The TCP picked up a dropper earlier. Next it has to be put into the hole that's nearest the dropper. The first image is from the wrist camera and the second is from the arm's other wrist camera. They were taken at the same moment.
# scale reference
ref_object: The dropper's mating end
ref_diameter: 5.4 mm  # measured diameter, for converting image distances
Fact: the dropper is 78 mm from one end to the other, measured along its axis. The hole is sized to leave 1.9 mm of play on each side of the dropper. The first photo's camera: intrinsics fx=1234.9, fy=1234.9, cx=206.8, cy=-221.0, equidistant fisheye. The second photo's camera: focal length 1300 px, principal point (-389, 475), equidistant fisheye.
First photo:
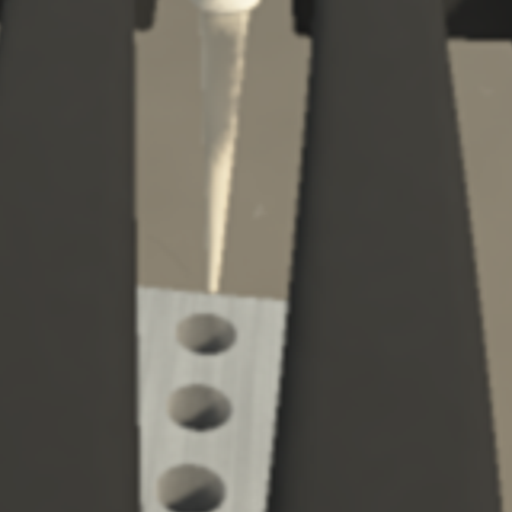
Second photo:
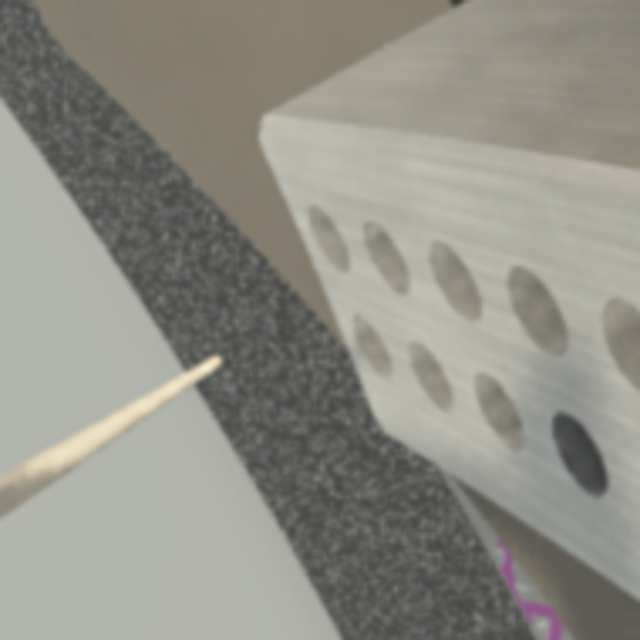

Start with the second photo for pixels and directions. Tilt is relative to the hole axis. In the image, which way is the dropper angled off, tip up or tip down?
Tip up
